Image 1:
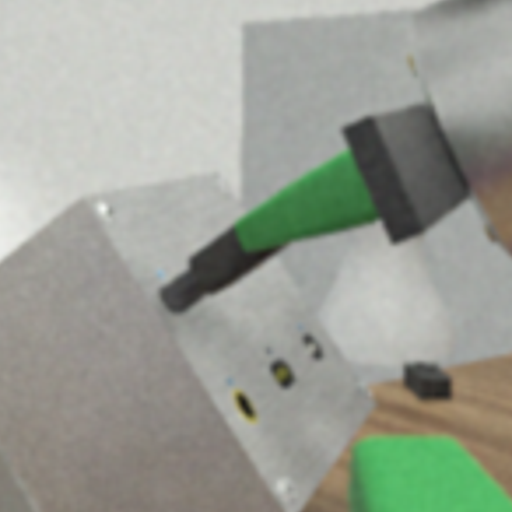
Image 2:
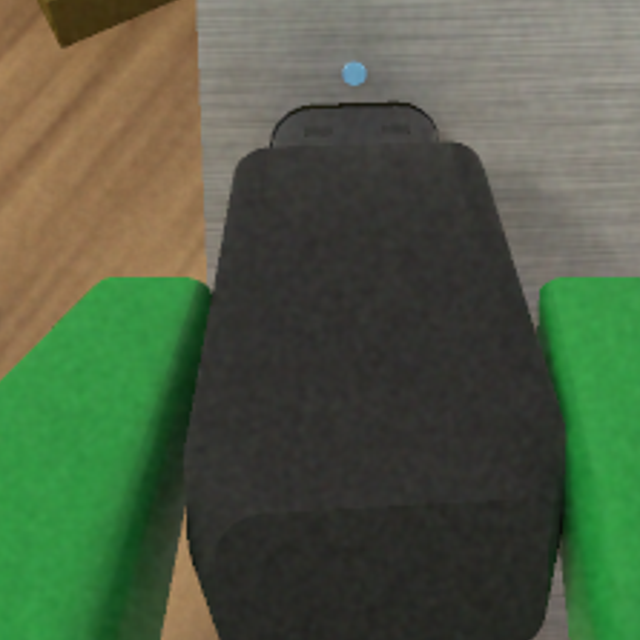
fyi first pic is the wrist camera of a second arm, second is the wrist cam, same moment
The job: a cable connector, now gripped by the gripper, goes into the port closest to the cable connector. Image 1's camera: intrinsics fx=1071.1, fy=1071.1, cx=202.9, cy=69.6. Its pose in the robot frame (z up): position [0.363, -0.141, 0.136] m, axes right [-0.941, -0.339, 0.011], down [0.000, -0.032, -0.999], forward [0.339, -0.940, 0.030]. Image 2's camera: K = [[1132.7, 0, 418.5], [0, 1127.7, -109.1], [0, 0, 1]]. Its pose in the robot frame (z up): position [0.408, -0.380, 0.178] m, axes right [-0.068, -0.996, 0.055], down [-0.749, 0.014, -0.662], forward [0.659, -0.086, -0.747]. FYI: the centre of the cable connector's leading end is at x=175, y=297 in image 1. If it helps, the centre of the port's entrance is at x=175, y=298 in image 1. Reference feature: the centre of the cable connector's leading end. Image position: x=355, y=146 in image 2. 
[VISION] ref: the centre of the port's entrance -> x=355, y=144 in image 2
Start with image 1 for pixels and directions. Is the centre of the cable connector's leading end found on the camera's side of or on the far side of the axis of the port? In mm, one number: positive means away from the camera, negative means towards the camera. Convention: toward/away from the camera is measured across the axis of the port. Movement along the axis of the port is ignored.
0.1

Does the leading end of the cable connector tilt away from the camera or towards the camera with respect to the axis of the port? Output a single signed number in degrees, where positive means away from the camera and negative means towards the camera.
0

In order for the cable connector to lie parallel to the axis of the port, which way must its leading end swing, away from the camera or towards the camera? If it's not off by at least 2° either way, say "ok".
ok

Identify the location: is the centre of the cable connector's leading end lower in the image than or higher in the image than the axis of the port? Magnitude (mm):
Lower, 0.1 mm
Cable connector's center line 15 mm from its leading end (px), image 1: x=223, y=263
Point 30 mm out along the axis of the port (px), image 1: x=271, y=228
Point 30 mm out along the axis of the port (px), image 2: x=370, y=349
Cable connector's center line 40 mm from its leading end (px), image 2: x=376, y=464
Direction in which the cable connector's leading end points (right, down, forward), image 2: [-0.08, -0.20, 0.98]
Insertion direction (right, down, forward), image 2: [-0.09, -0.20, 0.98]
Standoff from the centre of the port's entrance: 0.2 mm
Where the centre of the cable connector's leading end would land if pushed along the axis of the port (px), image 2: x=355, y=145
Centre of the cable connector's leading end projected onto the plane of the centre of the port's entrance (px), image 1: x=175, y=298
